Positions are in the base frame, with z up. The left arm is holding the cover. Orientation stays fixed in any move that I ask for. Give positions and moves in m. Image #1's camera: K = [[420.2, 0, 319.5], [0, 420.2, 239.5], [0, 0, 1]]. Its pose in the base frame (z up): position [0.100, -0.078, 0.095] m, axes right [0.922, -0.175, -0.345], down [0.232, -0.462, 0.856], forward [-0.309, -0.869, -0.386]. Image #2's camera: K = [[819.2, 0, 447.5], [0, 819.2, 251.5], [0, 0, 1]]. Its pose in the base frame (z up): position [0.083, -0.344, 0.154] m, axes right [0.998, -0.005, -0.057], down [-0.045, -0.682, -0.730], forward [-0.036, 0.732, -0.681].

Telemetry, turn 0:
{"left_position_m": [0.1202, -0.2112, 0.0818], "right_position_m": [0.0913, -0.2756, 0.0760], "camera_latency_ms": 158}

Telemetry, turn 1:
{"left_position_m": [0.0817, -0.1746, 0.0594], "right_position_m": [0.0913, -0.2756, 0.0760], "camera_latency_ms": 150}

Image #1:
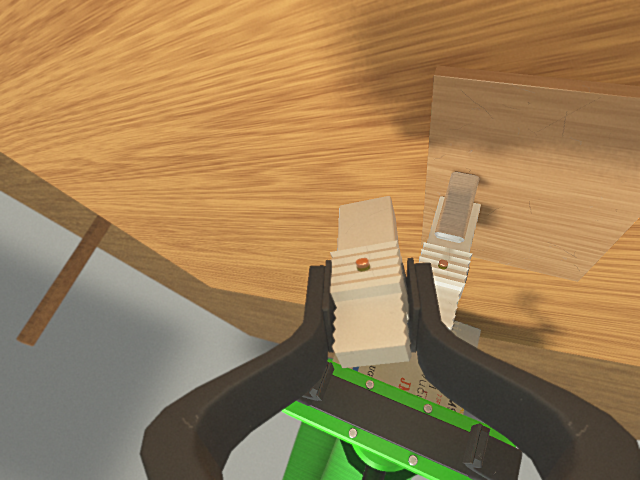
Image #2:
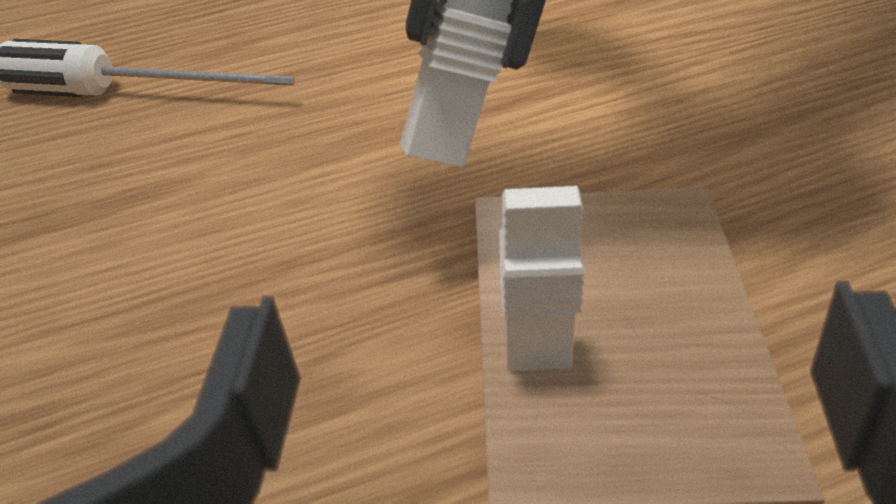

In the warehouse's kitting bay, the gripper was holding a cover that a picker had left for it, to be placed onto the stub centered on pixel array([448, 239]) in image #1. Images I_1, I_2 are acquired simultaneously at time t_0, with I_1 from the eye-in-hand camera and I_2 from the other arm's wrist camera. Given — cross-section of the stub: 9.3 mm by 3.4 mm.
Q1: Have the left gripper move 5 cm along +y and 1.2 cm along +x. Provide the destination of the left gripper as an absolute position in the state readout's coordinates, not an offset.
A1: [0.0937, -0.1246, 0.0594]
